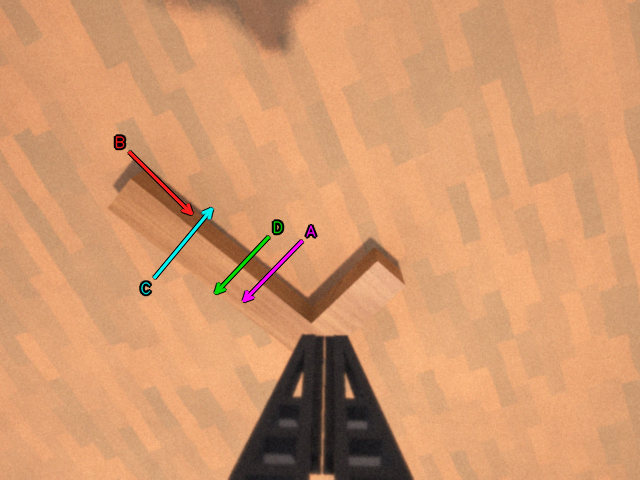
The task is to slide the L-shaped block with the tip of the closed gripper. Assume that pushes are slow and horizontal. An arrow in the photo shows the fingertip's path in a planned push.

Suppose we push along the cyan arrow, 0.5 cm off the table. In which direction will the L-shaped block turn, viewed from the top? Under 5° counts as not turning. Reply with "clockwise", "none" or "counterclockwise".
clockwise

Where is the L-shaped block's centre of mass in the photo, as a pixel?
(266, 279)
